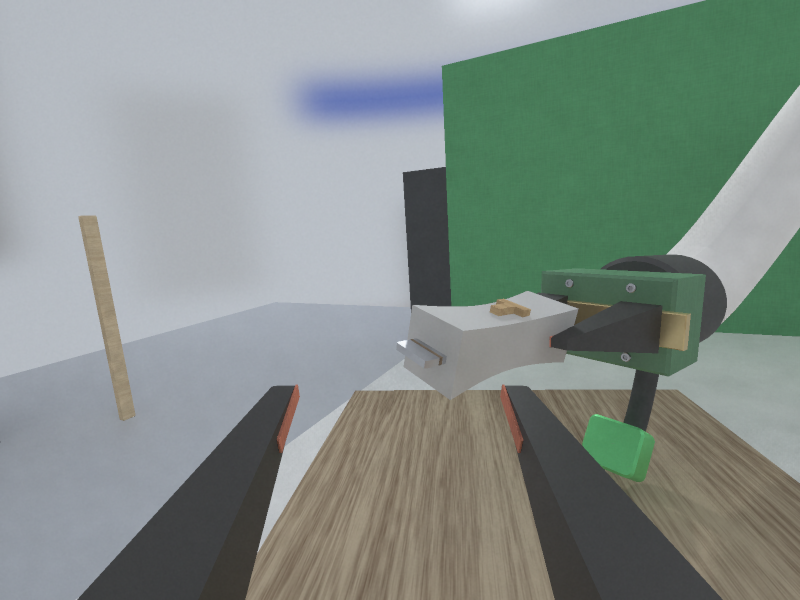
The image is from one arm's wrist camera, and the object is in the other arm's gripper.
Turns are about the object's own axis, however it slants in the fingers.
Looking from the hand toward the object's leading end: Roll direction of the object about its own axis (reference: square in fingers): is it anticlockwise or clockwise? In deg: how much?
12° anticlockwise
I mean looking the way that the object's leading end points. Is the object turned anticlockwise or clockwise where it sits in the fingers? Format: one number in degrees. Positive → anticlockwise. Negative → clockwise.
+12
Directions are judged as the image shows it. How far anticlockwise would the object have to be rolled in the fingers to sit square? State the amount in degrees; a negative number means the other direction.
+12
